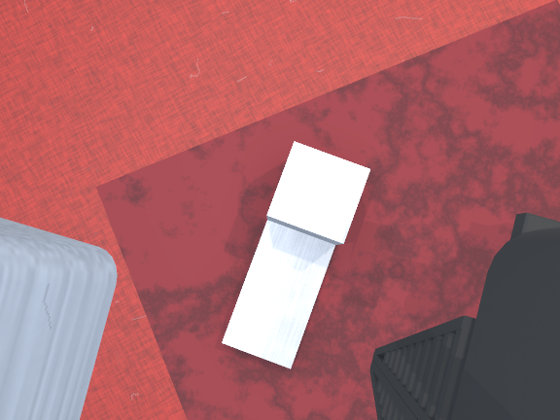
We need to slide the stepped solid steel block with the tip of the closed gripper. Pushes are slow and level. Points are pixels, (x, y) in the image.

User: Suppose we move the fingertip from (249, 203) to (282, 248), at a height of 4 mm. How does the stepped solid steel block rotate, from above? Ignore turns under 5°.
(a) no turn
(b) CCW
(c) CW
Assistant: b
